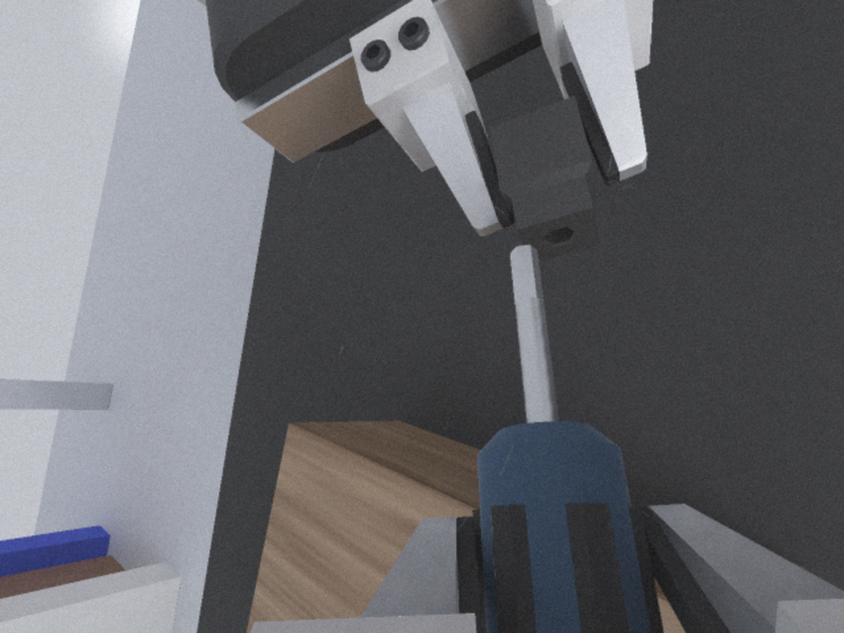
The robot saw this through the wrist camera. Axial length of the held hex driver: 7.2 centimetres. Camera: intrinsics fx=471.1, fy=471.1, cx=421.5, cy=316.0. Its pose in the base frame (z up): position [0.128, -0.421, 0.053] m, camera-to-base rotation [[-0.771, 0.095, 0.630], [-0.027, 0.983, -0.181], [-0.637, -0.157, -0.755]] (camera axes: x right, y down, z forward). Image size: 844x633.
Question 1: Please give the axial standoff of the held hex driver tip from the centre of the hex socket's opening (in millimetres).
2 mm
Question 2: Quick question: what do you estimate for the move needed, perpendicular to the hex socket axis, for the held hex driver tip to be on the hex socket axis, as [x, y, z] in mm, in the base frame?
[-5.2, -0.6, -3.7]
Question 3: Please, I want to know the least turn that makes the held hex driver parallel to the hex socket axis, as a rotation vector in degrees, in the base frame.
[-1, -1, 2]
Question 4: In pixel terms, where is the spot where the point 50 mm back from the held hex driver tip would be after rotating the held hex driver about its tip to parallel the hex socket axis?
[581, 595]
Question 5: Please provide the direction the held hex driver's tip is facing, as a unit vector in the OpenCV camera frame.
[0.00, -0.90, 0.43]
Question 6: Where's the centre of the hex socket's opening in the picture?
[559, 237]
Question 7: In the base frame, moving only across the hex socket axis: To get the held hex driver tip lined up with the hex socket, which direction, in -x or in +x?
-x
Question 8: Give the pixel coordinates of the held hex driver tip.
[523, 250]
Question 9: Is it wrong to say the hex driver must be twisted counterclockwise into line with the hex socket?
No
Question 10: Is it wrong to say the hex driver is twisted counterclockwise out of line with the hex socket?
Yes
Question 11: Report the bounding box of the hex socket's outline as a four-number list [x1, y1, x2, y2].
[545, 229, 574, 245]
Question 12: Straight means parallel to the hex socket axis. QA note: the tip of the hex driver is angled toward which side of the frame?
Right
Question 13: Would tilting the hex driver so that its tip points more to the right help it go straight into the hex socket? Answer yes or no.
no
